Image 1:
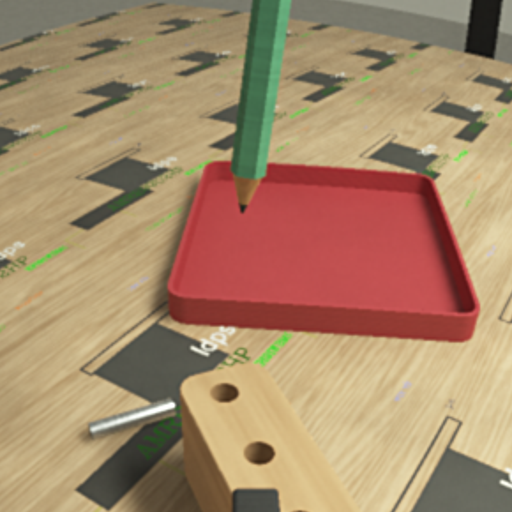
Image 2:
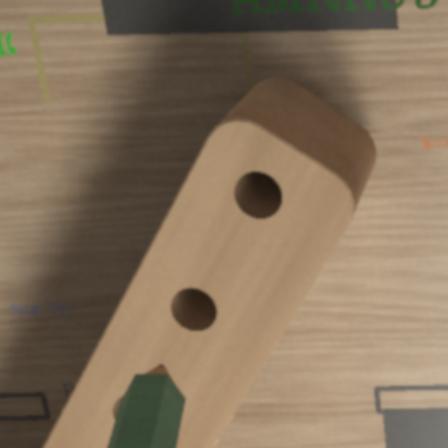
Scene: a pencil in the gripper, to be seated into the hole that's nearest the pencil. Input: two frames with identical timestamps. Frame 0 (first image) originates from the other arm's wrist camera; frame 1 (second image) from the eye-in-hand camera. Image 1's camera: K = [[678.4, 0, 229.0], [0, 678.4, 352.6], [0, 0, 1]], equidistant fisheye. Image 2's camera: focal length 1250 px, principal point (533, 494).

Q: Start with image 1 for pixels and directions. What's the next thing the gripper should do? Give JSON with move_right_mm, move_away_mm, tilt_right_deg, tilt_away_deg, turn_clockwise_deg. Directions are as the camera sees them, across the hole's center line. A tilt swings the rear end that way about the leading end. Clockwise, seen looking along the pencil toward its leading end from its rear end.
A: {"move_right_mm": -4.9, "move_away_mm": 6.4, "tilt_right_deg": -6, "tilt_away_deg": -6, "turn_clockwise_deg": 0}
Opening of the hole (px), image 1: (224, 392)
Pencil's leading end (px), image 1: (242, 212)
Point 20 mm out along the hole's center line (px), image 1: (224, 349)
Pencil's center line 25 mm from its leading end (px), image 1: (253, 128)
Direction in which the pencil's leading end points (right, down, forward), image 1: [-0.12, 0.83, 0.55]
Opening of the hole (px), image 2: (258, 195)
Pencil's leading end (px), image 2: (161, 366)
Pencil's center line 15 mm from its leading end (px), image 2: (151, 407)
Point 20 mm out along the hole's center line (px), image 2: (239, 222)
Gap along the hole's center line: 75.4 mm
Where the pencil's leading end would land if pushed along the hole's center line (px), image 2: (250, 230)
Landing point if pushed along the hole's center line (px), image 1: (238, 405)
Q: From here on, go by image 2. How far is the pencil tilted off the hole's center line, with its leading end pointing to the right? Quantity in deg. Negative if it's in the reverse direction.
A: -8
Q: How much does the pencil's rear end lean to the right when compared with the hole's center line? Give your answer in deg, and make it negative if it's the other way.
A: 8
